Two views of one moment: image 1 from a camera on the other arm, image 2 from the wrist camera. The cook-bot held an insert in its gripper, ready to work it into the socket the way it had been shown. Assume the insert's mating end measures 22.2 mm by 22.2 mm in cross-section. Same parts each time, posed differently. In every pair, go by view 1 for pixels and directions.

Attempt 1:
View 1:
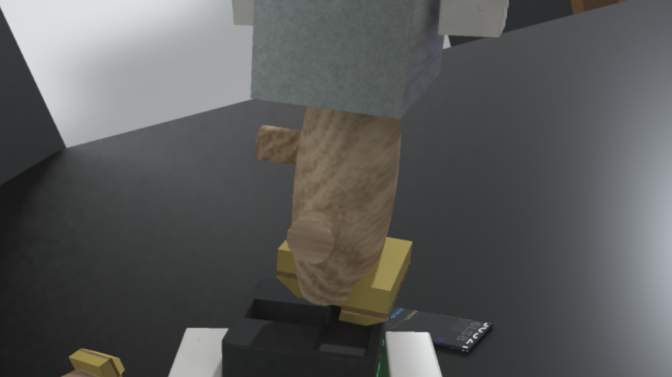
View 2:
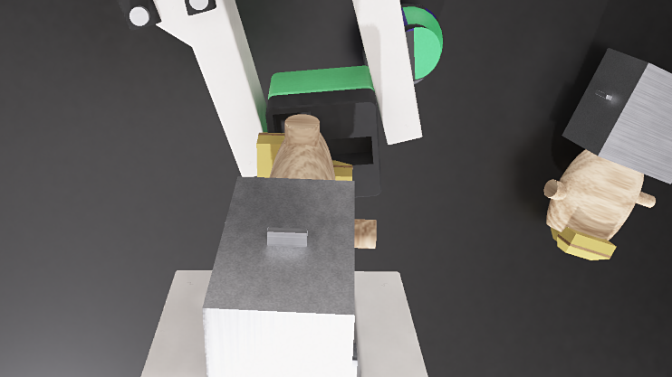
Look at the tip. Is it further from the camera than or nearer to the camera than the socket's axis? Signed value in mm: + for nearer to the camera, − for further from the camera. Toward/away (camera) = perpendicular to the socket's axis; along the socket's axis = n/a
-1.0
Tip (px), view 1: (337, 300)
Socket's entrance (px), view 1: (310, 315)
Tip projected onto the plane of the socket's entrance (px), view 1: (336, 313)
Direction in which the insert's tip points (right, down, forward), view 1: [-0.07, 0.92, 0.38]

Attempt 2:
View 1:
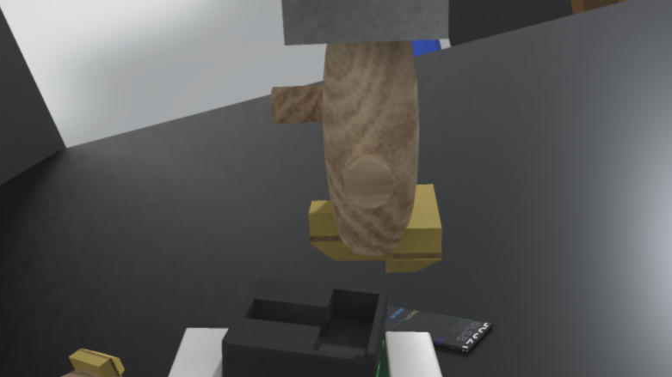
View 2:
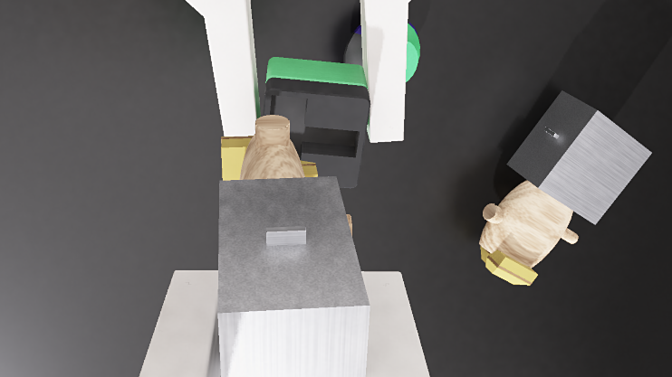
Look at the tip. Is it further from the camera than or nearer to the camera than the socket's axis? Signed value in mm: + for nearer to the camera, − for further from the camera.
-1.1
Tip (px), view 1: (374, 255)
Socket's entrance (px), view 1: (310, 315)
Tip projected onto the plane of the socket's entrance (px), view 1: (370, 315)
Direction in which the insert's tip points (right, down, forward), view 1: [0.05, 0.93, 0.37]

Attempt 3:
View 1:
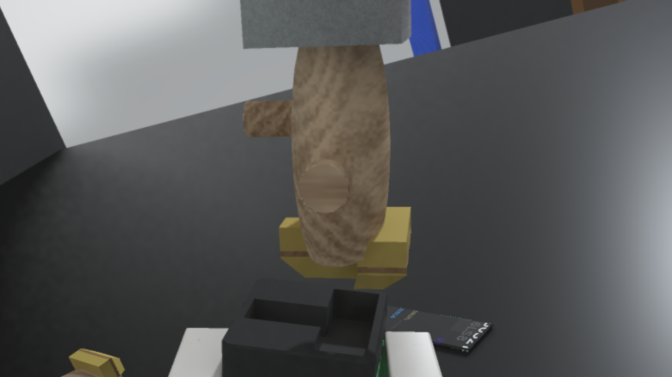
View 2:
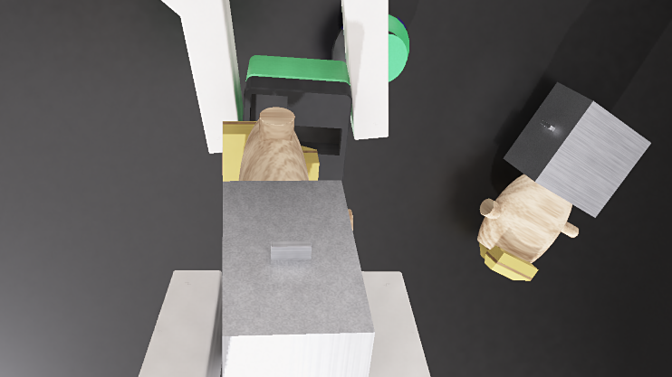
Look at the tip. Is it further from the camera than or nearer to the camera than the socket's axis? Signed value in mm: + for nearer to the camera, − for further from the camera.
1.9
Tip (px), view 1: (346, 274)
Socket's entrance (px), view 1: (310, 315)
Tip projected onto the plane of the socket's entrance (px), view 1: (343, 321)
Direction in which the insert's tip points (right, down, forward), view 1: [0.04, 0.96, 0.28]

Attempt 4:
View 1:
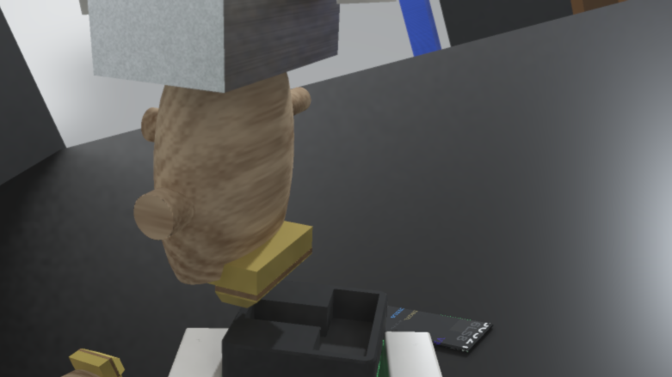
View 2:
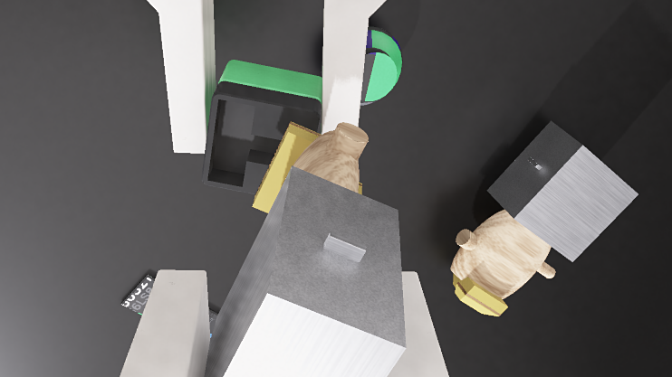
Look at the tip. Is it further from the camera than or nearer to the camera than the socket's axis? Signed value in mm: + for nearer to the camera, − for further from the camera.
-2.8
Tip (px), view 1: (231, 283)
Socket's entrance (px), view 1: (310, 315)
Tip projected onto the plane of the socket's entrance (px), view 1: (232, 307)
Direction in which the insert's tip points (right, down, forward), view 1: [-0.04, 0.92, 0.38]

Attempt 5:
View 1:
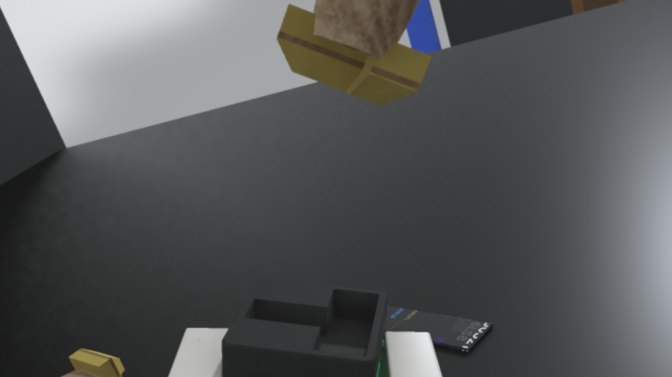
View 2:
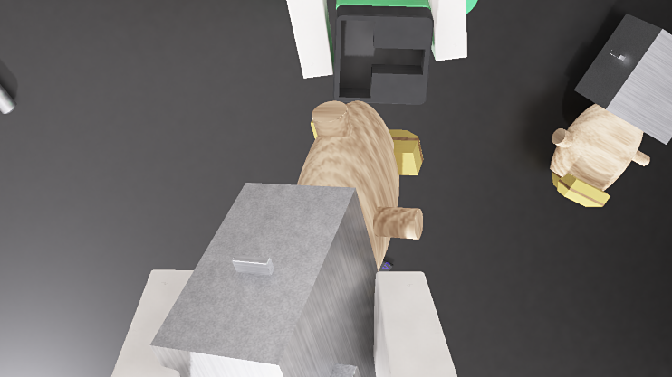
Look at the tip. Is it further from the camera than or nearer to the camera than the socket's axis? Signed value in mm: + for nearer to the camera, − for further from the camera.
-0.7
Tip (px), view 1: (332, 86)
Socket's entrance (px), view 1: (310, 315)
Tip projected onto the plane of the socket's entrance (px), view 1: (322, 313)
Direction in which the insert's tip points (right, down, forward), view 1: [-0.35, 0.91, 0.22]

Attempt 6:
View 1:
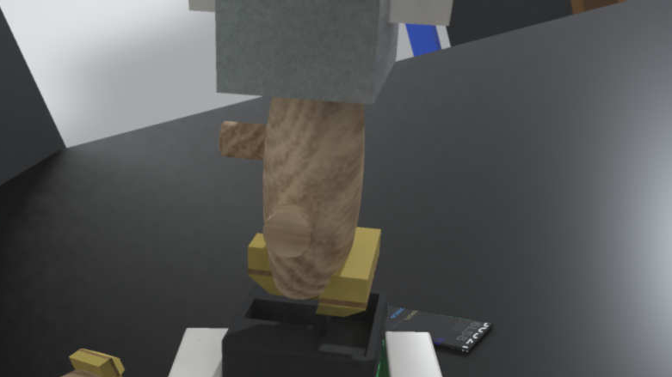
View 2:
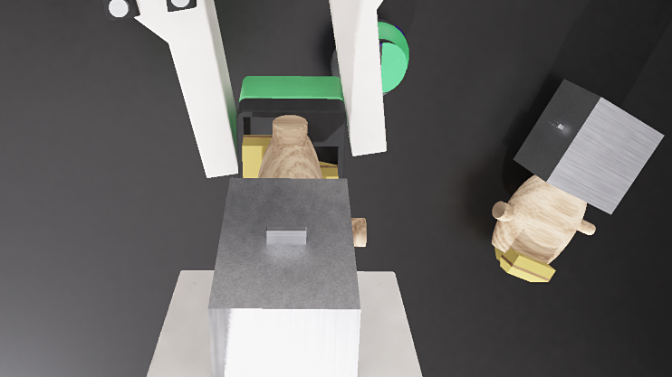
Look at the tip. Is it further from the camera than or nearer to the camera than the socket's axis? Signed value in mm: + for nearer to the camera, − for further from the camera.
0.0
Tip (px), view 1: (311, 293)
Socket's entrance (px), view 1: (310, 315)
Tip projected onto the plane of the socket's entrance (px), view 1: (310, 315)
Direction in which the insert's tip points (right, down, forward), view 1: [-0.04, 0.92, 0.38]
